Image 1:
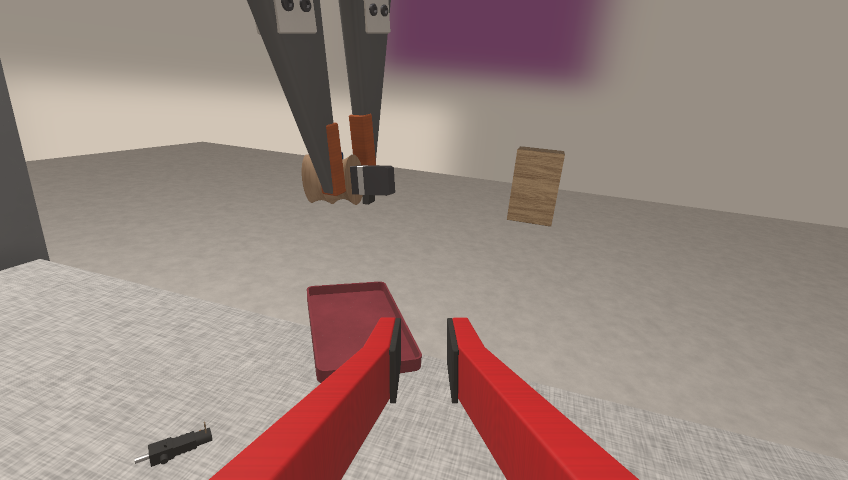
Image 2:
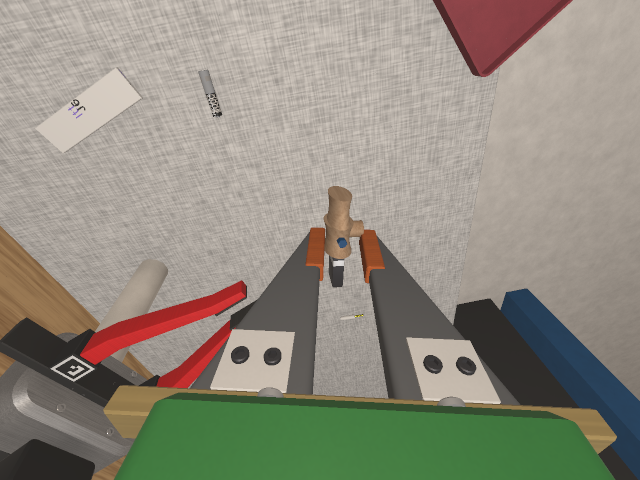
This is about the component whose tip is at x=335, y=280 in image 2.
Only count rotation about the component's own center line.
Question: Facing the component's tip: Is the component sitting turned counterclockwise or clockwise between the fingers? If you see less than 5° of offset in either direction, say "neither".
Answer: Clockwise

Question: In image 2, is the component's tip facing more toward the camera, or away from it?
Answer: Away

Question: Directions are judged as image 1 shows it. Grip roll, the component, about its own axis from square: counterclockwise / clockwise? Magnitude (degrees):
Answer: 9° clockwise

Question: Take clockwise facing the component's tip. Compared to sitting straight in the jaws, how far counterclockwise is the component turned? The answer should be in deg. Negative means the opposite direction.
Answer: -9
